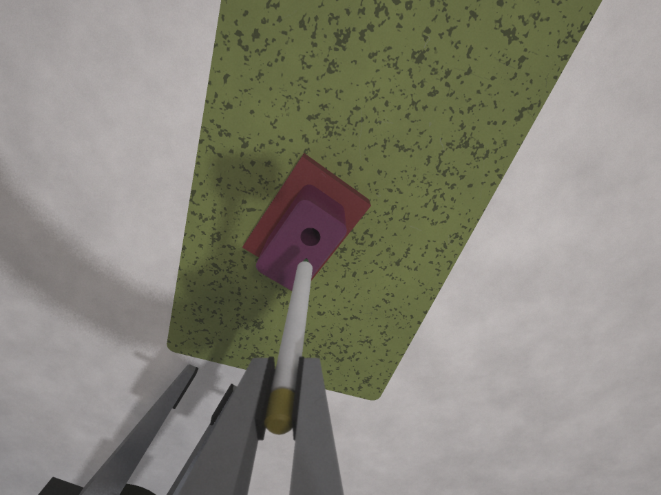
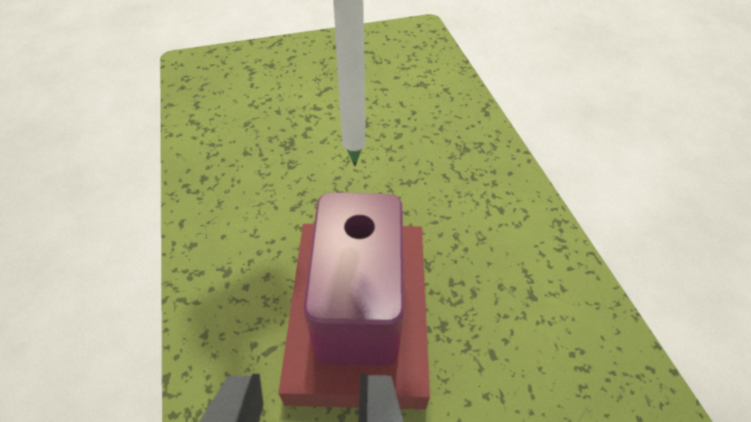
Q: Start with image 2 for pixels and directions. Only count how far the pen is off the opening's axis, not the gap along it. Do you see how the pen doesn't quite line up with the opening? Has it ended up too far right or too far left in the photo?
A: It's ended up too far left.
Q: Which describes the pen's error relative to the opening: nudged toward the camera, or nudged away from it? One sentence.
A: It's nudged away from the camera.
